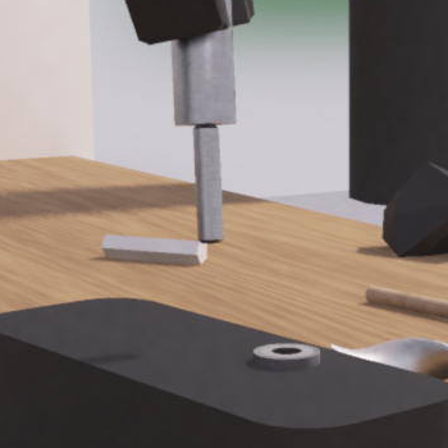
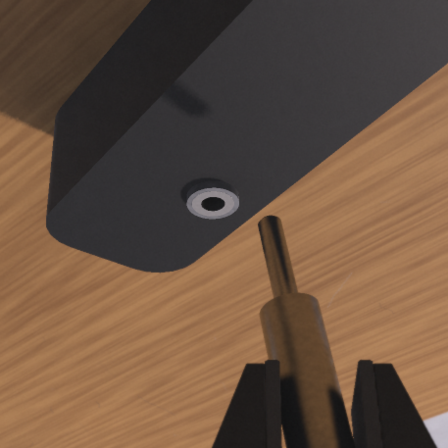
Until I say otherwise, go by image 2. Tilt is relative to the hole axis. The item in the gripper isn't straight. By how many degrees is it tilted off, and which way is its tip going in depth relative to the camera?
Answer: 3.5°, tip away from the camera
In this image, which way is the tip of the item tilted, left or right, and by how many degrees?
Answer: Left, 6.7 degrees
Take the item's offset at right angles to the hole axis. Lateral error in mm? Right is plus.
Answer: 9.7 mm
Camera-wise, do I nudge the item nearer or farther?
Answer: farther
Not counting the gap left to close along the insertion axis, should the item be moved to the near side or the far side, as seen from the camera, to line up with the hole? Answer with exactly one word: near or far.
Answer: far
